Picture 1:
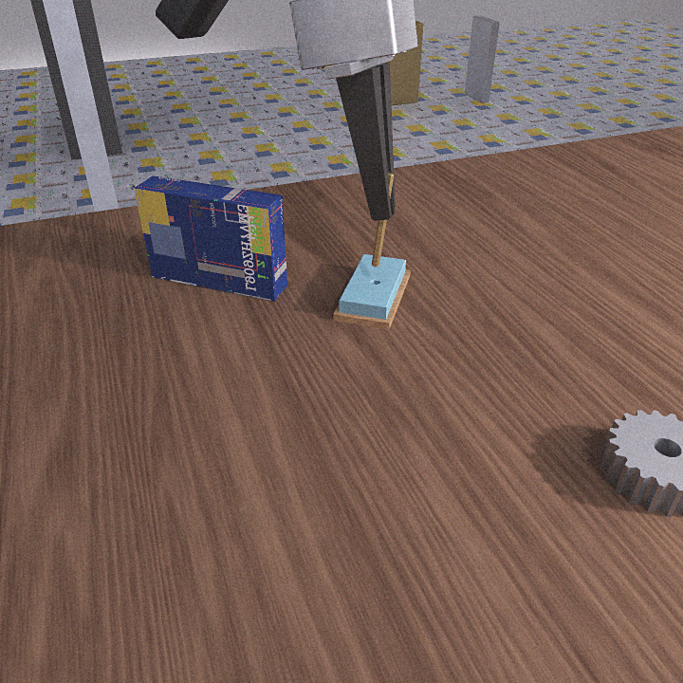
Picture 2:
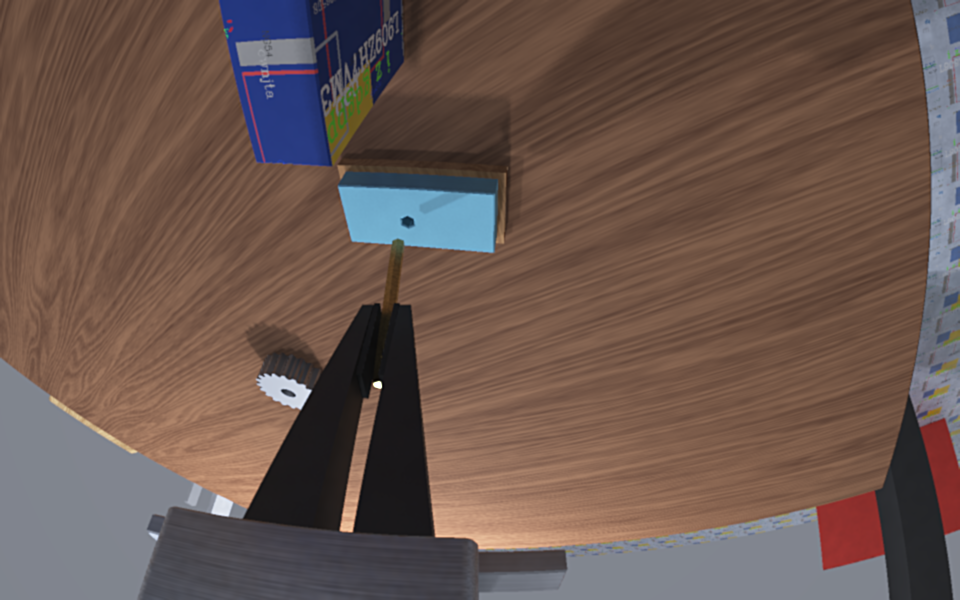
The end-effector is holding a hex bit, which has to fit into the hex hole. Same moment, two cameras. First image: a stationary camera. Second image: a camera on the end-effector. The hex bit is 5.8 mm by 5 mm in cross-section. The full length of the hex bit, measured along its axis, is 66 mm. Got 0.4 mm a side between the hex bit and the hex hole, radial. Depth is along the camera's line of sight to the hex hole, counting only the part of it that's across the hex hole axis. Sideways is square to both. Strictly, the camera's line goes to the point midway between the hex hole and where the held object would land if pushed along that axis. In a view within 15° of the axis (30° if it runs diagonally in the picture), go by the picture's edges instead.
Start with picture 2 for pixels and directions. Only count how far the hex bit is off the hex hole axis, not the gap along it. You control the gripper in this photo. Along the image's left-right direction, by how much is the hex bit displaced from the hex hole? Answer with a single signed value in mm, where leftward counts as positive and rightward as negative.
+1 mm

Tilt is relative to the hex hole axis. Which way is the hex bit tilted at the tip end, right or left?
Left

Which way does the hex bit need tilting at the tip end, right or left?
Right
